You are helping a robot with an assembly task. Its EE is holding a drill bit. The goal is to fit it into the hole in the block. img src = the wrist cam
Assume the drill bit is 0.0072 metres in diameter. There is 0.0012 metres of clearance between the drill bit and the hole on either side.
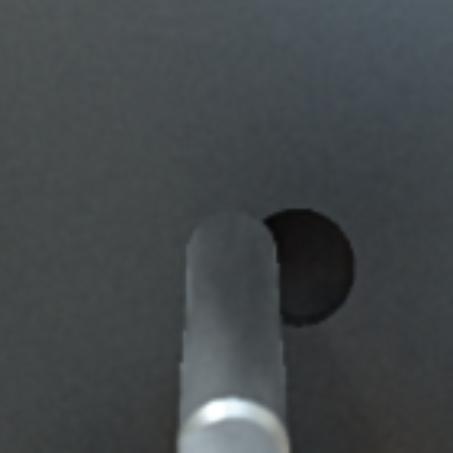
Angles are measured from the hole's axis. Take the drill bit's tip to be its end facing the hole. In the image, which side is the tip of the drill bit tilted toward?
Left

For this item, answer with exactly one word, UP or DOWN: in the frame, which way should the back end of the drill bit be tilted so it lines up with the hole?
UP

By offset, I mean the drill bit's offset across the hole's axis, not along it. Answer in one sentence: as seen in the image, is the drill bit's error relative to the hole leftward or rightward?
Its error is leftward.

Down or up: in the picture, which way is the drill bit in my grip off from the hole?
up
